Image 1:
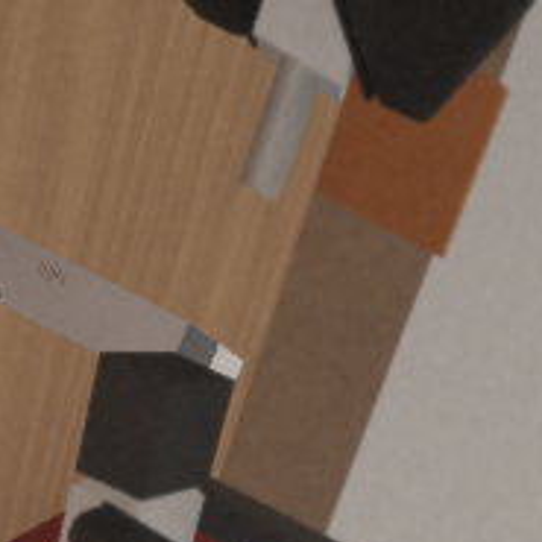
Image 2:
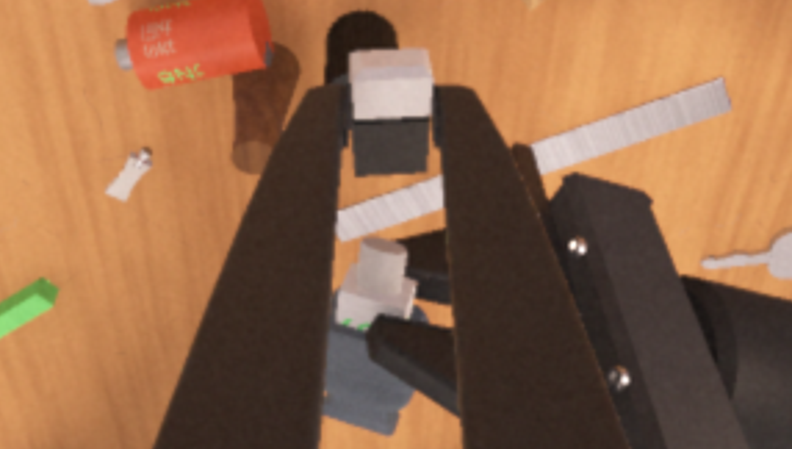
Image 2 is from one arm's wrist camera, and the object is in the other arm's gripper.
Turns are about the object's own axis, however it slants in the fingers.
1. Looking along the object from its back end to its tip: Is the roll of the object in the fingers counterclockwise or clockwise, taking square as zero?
counterclockwise
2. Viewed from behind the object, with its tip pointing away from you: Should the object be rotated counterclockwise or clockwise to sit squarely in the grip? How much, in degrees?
clockwise, 22.1°
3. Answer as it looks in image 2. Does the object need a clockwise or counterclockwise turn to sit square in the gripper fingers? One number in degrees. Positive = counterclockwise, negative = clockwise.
22.1
